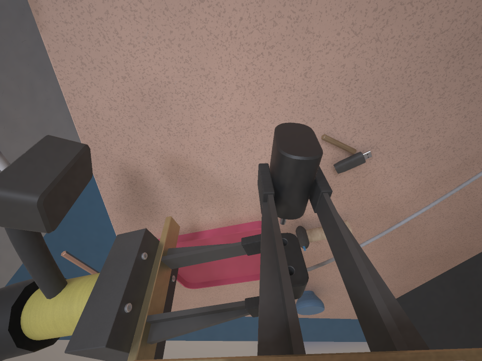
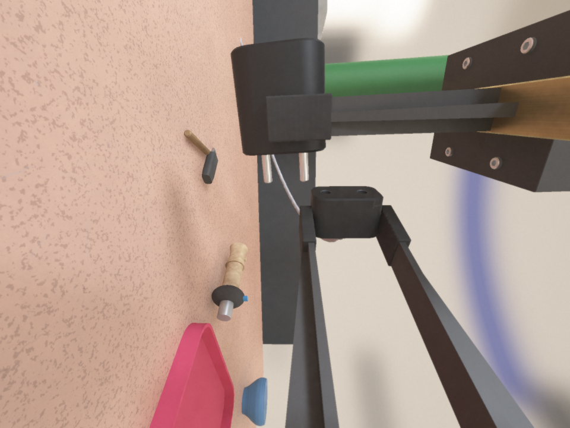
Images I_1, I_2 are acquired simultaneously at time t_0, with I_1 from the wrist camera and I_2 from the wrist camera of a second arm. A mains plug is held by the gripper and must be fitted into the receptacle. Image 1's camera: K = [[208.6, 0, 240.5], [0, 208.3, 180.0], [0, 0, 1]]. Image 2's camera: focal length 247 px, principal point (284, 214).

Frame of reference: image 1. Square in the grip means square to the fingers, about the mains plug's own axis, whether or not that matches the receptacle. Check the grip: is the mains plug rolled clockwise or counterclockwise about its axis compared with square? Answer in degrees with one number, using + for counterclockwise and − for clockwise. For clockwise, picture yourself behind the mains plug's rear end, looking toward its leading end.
-5
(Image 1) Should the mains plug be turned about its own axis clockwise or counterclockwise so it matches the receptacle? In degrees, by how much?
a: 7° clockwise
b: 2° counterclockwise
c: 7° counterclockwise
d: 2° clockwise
c
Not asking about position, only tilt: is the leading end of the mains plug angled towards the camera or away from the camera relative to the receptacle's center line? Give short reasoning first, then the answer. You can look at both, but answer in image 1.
If it were straight, the mains plug would be seen about 39° from end-on
It's seen about 44° from end-on
Its rear end leans 44 - 39 = 5° away from the camera, so its leading end points towards the camera
Answer: Towards
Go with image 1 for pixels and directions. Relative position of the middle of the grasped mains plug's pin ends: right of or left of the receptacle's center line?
Left
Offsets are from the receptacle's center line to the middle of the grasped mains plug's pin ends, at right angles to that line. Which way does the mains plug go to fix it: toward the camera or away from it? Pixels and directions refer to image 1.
Toward the camera, 29.2 mm.
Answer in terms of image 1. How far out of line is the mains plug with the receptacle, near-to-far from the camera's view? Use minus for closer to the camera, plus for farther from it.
+29.2 mm
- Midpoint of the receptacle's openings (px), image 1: (286, 255)
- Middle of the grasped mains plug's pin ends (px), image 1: (281, 212)
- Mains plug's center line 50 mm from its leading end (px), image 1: (294, 152)
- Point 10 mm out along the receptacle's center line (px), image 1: (288, 247)
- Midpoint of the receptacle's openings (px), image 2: (344, 191)
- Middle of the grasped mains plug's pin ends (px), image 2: (286, 181)
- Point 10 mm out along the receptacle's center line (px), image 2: (346, 172)
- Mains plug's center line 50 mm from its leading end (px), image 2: (278, 72)
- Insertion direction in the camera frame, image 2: [0.01, 0.91, 0.41]
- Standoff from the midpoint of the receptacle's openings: 5.1 mm
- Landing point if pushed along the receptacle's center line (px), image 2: (286, 190)
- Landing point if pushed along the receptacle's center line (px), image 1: (280, 216)
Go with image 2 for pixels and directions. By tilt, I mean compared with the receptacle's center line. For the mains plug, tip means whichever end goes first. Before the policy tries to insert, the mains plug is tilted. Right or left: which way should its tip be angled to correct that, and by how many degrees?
Left, 4 degrees
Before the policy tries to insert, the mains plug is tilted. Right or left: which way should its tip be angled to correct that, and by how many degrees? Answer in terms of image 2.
Left, 4 degrees
